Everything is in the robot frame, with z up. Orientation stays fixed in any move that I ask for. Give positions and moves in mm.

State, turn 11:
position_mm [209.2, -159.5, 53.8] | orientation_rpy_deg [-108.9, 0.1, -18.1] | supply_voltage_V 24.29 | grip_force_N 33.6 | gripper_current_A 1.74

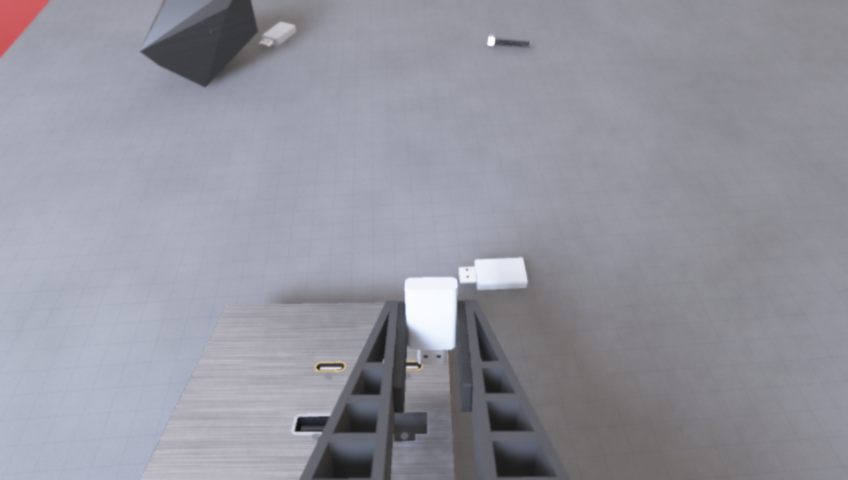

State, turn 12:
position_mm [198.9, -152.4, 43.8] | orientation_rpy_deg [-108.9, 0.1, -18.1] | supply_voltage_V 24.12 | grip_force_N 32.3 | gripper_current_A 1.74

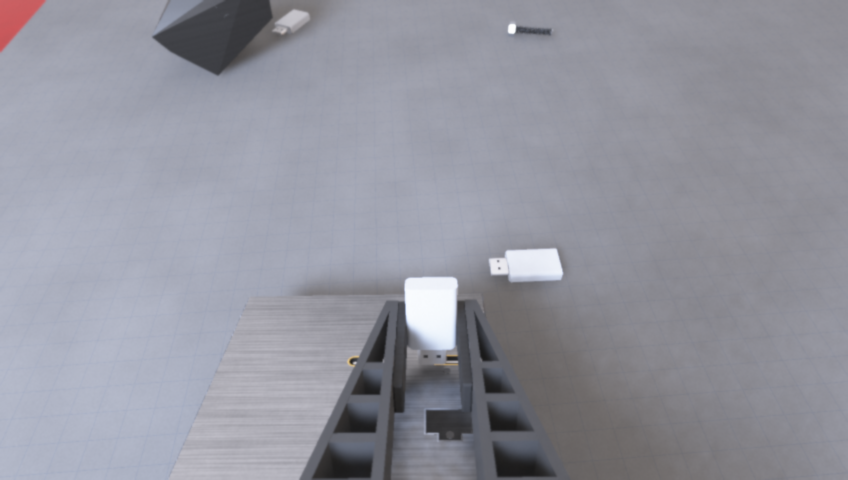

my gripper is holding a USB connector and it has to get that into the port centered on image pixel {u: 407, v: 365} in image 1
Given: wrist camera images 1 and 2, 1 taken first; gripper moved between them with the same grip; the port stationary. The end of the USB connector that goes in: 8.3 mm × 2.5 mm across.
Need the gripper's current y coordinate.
-152.4

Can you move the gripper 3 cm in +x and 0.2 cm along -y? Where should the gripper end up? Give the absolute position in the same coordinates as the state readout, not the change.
[228.9, -154.4, 43.8]
